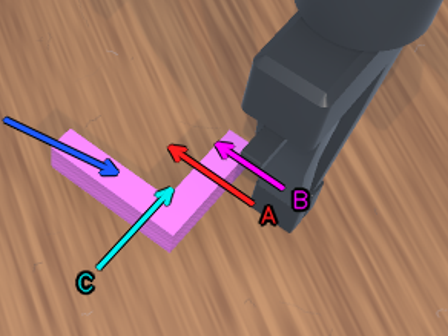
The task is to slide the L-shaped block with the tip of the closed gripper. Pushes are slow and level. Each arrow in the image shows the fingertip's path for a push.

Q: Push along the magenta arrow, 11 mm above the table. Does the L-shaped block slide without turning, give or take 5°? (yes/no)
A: no
